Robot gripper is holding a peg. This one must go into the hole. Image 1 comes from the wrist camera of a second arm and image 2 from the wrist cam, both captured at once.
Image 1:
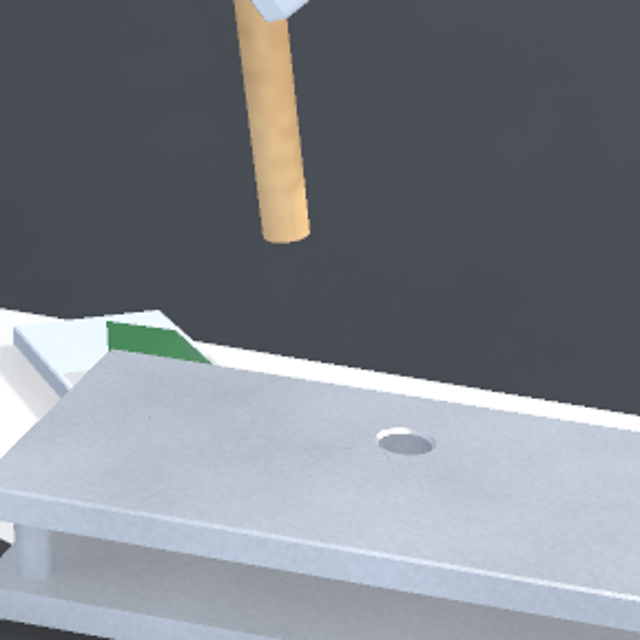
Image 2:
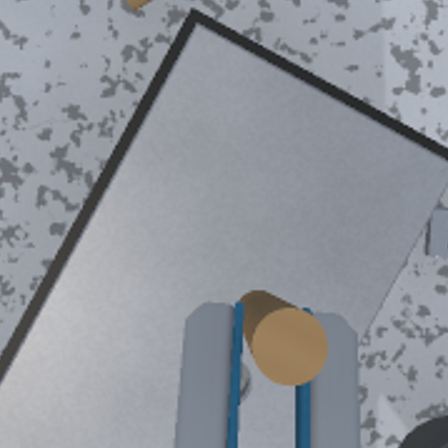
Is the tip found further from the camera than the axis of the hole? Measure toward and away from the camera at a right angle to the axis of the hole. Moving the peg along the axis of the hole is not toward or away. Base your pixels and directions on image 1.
no

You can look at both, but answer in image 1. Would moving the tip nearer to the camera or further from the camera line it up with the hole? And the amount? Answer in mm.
1.7 mm further

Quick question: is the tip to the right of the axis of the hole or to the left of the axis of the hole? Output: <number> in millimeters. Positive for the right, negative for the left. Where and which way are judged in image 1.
-17.6

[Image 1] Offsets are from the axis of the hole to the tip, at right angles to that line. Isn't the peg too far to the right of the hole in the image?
No

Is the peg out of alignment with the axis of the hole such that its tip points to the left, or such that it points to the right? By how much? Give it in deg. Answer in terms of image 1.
9° right

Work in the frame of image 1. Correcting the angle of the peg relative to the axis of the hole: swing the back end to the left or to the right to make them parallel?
right

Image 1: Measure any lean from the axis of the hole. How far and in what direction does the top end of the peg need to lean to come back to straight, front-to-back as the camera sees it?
3° away from the camera

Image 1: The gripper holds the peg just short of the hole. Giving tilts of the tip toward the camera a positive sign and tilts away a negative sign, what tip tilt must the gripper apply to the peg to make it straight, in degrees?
+3°
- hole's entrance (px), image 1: [405, 441]
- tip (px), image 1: [286, 234]
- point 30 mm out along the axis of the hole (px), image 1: [427, 227]
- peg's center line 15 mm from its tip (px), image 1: [272, 115]
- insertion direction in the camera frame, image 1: [-0.08, 0.88, 0.47]
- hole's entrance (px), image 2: [225, 382]
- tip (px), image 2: [258, 312]
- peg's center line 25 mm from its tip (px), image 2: [268, 323]
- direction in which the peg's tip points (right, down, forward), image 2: [0.00, 0.16, 0.99]
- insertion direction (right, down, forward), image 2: [0.00, -0.01, 1.00]
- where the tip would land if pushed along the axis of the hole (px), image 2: [250, 274]
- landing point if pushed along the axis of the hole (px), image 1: [275, 436]
